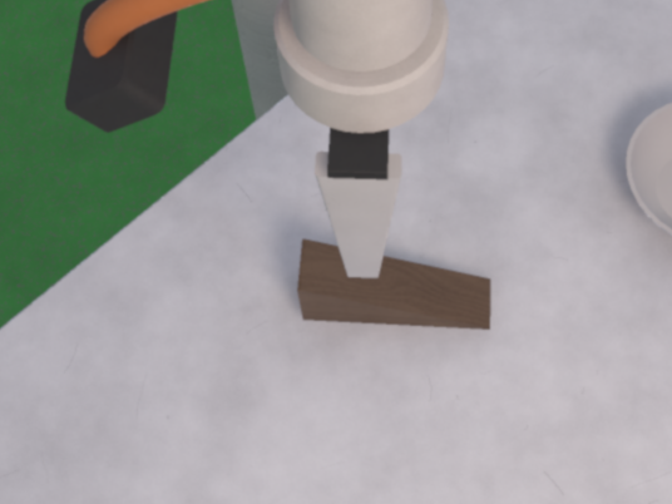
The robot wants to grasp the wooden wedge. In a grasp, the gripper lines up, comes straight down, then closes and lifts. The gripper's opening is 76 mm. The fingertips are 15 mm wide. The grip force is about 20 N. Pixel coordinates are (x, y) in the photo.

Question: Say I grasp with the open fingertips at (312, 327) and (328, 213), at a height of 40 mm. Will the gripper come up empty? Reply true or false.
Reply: false
